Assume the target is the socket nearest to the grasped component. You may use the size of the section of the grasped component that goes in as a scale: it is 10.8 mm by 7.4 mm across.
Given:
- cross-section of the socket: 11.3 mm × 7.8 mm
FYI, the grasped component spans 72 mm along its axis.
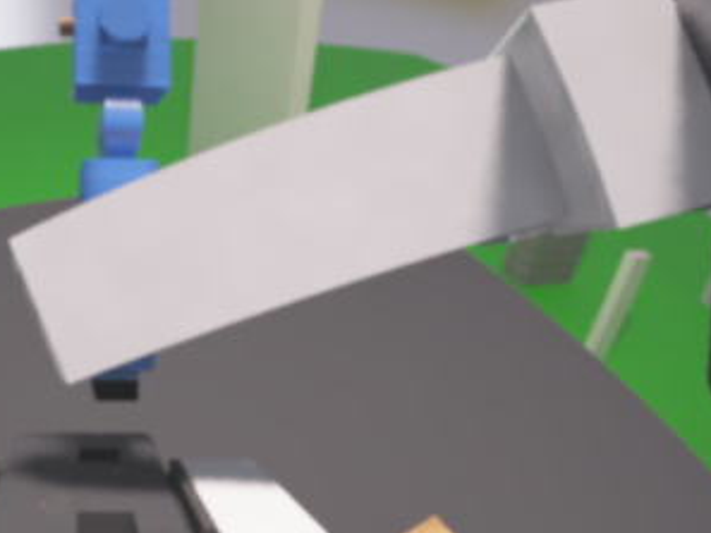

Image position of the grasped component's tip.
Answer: [113, 395]

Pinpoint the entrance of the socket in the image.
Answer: [100, 455]

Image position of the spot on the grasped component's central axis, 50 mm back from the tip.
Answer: [118, 109]

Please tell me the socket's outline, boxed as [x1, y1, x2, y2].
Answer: [78, 448, 123, 463]

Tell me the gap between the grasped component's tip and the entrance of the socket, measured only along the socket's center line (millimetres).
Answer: 12 mm

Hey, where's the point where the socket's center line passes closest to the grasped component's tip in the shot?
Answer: [100, 392]

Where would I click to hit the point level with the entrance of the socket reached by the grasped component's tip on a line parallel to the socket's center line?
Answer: [113, 460]

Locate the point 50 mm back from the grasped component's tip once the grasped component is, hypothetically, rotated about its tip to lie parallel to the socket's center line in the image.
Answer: [114, 112]

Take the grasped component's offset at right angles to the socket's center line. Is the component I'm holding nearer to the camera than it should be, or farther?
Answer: It's nearer than it should be.

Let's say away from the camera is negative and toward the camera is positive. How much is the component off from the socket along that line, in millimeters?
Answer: +4 mm

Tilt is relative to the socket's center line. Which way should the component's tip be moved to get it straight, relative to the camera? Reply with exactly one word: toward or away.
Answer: toward

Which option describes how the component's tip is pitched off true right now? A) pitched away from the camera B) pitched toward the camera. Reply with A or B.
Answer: A

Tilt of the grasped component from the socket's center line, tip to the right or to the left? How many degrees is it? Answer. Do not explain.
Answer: left, 1°

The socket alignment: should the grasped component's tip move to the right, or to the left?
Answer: left

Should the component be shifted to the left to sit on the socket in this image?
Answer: Yes

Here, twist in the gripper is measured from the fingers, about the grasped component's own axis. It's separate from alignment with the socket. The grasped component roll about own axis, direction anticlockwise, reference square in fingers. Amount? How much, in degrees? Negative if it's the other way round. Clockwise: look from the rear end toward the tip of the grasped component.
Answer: 20

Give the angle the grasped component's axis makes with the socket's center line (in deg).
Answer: 3°
